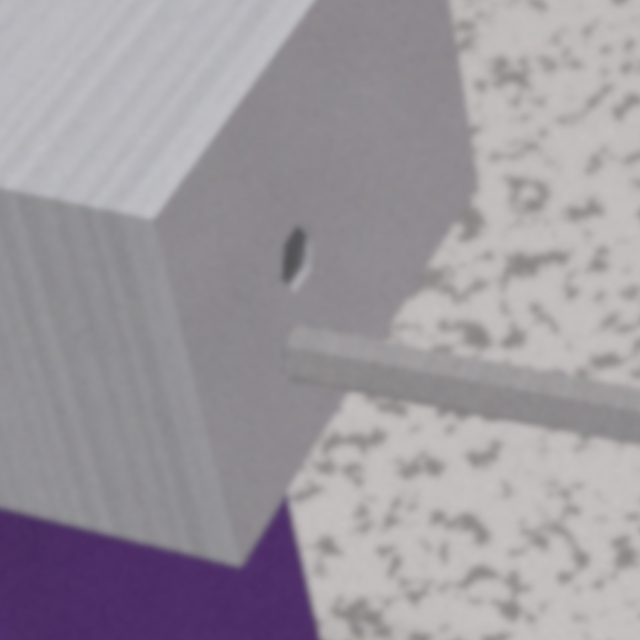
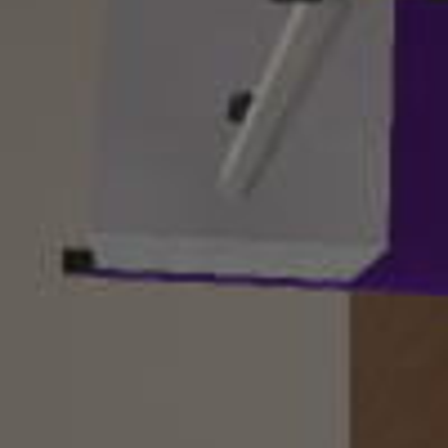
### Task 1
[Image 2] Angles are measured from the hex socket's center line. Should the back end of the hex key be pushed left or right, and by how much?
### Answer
Left, 4°

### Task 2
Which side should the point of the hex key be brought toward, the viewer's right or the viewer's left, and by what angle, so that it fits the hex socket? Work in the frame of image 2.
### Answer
The viewer's right, 4°

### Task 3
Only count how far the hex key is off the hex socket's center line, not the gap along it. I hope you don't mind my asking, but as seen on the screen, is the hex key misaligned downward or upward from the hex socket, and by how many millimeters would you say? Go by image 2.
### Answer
Downward, 11 mm

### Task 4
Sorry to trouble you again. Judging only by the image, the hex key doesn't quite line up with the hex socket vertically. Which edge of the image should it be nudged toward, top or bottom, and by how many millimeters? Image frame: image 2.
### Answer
Top, 11 mm

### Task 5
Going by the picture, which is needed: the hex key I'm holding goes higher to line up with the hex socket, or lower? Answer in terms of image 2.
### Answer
higher

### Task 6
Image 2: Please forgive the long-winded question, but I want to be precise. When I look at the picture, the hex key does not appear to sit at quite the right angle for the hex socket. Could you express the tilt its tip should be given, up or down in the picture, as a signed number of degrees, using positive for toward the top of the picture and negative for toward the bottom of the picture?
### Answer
+6°

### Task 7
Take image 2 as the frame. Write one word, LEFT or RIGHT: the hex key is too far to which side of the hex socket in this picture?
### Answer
LEFT
